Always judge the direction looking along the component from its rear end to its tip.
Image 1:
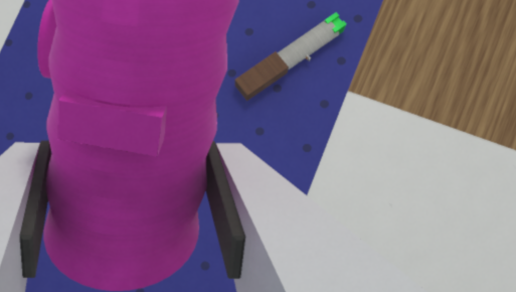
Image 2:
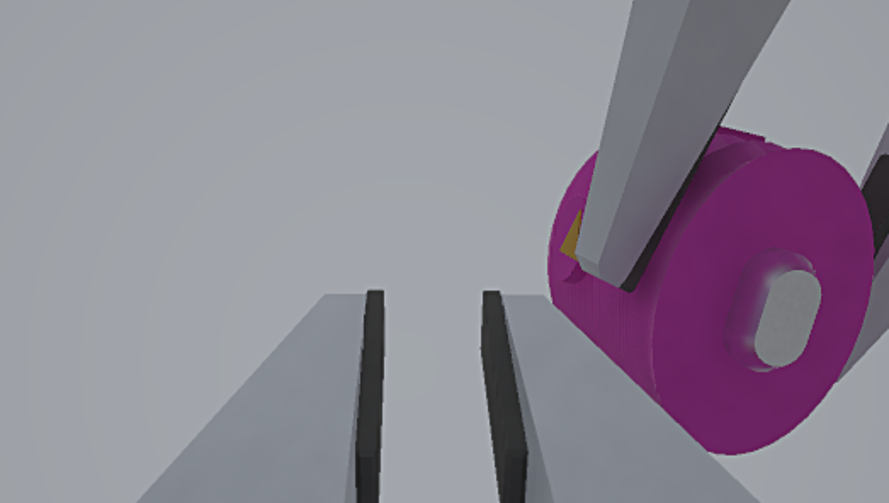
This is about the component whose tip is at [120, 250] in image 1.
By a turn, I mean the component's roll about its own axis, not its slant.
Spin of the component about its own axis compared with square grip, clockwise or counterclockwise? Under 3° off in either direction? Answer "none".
Clockwise

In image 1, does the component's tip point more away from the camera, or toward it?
Away

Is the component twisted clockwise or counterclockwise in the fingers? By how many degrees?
13.3° clockwise
